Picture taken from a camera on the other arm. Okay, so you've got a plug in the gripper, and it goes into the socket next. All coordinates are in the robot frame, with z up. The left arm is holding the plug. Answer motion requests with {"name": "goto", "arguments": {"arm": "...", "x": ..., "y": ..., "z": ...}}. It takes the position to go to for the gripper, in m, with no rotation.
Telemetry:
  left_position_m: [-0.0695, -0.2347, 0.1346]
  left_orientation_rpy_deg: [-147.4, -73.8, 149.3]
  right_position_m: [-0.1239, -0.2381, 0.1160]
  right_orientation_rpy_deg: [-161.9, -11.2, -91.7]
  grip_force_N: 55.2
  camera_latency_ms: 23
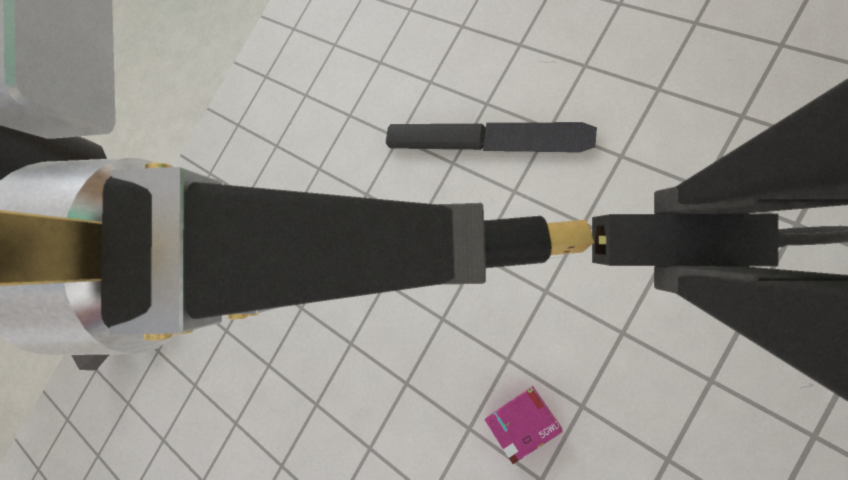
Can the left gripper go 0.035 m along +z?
{"name": "goto", "arguments": {"arm": "left", "x": -0.0695, "y": -0.2347, "z": 0.1696}}
